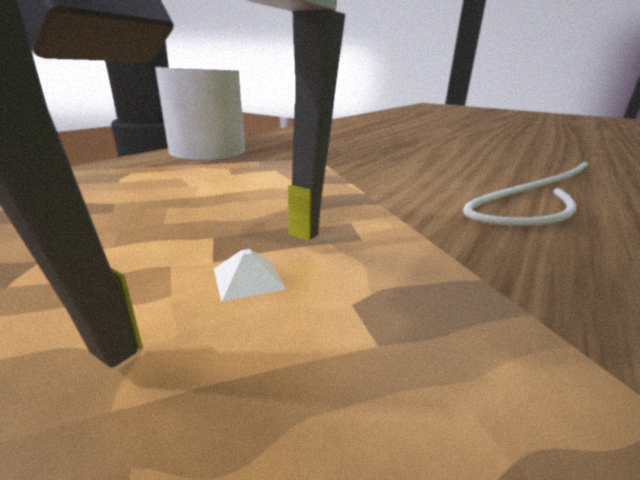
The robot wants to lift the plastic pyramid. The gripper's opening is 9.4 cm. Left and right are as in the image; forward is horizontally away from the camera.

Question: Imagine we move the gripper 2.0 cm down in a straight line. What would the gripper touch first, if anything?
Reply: The table
